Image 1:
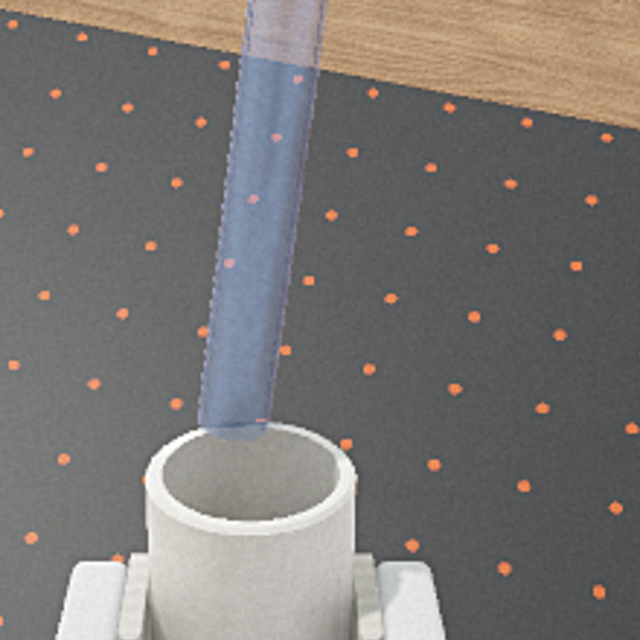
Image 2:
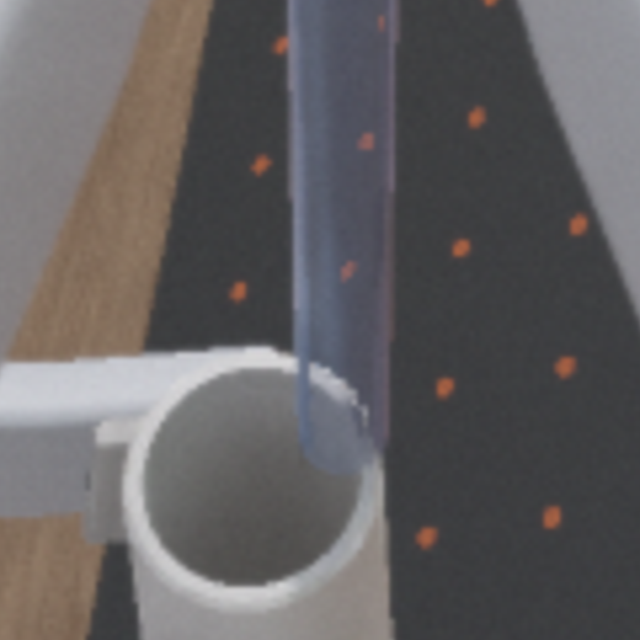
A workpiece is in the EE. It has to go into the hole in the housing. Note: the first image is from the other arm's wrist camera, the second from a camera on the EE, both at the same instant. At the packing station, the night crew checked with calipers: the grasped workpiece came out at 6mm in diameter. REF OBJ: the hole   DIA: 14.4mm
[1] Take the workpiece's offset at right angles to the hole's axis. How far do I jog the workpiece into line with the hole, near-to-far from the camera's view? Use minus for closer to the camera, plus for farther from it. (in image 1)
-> -6 mm

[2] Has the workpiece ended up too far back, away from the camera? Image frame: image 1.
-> Yes

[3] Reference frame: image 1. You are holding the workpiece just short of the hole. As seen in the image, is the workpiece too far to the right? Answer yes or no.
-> No

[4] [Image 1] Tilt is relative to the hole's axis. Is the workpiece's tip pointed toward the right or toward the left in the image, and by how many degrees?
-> Toward the left, 7°

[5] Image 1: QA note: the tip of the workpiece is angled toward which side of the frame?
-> Left

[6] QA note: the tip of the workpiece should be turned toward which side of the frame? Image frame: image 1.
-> Right
